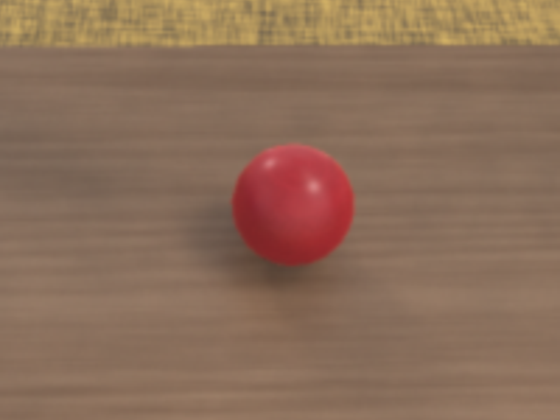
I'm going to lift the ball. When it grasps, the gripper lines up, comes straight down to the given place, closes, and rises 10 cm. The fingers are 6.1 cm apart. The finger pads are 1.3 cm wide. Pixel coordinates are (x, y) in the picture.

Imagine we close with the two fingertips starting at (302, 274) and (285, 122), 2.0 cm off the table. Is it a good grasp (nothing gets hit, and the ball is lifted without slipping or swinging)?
Yes
